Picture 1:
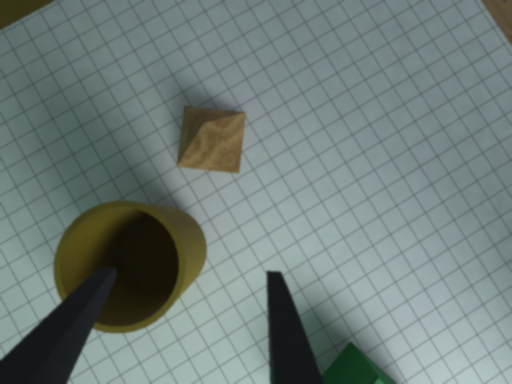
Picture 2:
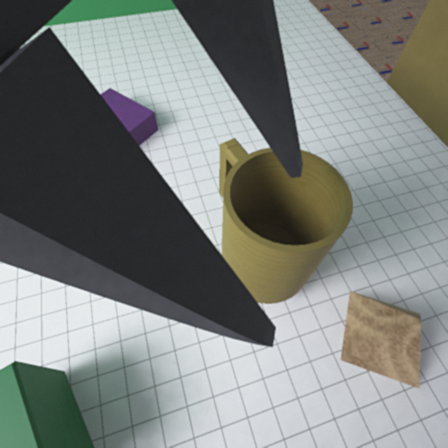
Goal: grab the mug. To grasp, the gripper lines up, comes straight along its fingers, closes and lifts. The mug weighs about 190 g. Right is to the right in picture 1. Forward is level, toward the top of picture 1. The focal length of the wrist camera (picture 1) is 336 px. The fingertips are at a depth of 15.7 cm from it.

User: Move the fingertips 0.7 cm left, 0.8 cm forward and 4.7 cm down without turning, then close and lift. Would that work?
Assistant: Yes

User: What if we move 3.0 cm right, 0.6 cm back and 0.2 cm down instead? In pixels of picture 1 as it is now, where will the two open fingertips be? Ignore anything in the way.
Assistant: (181, 282) and (328, 285)

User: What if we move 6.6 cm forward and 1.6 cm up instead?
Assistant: (106, 122) and (267, 126)

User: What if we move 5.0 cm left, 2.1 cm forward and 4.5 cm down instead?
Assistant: (62, 224) and (179, 226)

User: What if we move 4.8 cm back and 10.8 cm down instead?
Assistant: (169, 311) and (259, 313)

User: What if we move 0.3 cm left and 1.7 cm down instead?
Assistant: (122, 266) and (258, 268)

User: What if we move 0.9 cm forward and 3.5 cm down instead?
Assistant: (141, 245) and (263, 248)

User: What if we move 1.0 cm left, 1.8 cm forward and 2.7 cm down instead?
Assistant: (118, 230) and (246, 233)
